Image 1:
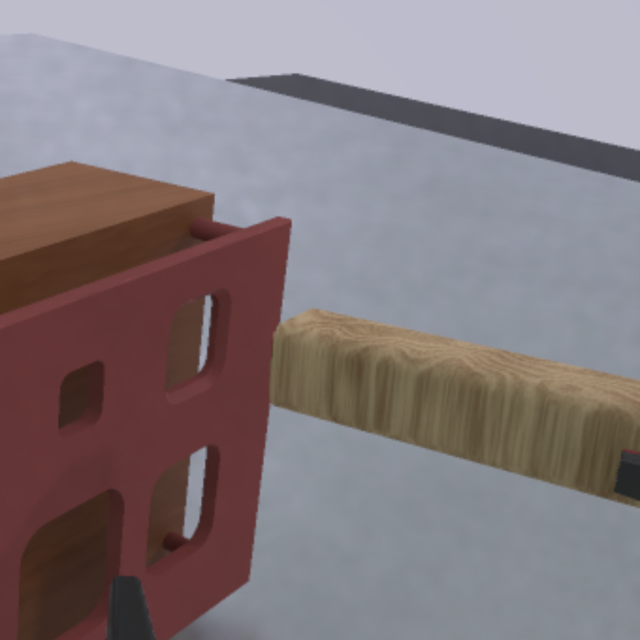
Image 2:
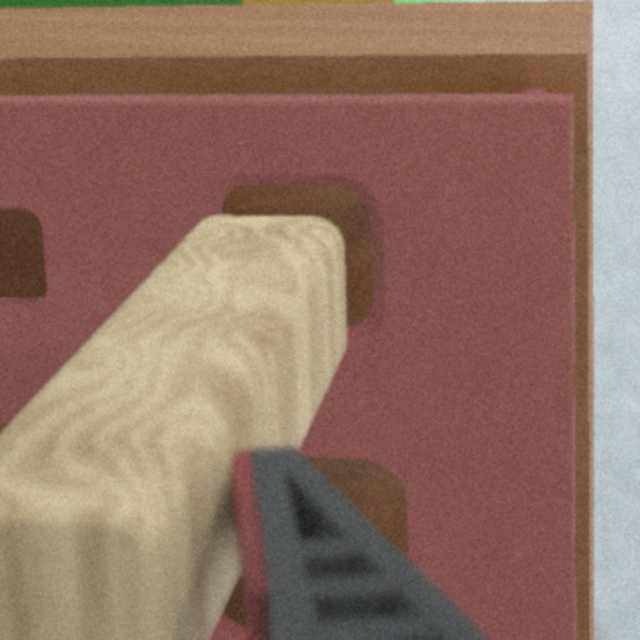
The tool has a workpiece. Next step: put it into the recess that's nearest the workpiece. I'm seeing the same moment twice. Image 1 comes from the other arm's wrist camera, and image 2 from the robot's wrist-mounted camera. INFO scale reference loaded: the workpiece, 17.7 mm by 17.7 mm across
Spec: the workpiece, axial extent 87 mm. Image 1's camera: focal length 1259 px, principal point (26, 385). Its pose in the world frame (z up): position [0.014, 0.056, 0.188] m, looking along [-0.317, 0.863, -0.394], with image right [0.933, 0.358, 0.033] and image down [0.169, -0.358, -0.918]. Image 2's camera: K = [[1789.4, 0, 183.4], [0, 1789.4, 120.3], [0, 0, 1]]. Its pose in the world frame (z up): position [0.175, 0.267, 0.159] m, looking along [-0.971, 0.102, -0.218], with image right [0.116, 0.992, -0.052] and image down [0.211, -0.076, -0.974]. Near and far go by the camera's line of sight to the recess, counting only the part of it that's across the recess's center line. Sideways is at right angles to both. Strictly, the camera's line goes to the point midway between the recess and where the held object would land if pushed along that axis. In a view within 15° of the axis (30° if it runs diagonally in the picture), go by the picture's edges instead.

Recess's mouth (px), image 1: (198, 346)
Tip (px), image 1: (290, 356)
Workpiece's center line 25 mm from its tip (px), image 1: (407, 385)
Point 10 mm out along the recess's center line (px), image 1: (239, 358)
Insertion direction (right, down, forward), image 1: [-0.75, -0.28, 0.59]
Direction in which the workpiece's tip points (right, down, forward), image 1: [-0.76, -0.24, 0.61]
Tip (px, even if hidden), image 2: (269, 290)
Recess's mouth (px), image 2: (292, 263)
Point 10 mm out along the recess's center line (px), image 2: (278, 288)
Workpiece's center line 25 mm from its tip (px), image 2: (224, 356)
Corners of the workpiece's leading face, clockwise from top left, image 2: (198, 220), (337, 222), (341, 359), (203, 355)
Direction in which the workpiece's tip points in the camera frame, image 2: [0.23, -0.18, 0.96]
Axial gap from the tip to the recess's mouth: 2.1 cm
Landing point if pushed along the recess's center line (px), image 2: (300, 237)
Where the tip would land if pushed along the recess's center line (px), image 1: (203, 329)
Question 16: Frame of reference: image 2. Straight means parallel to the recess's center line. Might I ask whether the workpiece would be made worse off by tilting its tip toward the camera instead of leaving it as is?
No
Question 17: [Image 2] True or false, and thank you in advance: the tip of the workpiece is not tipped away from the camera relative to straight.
False
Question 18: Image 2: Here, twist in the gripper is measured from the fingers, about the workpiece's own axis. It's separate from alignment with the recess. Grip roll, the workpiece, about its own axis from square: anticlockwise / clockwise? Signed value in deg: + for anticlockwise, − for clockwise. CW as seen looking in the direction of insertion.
-0.7
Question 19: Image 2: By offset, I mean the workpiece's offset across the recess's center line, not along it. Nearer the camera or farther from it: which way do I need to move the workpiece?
Farther from it.
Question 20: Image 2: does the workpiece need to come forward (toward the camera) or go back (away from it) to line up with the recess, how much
back, 4 mm
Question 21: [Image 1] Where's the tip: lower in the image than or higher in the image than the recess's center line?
Higher
